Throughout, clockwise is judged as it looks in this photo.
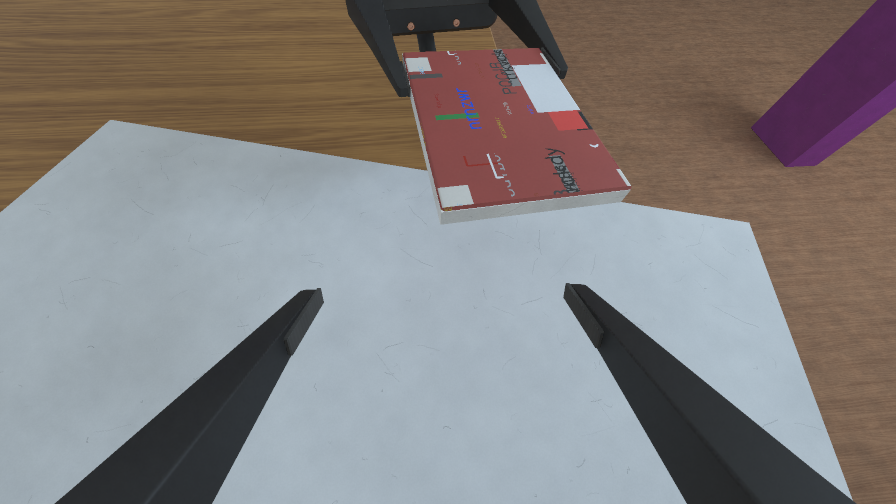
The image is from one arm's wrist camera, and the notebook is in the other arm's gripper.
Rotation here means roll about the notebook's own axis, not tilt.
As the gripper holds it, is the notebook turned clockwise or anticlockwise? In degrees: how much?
Clockwise, 1.9 degrees
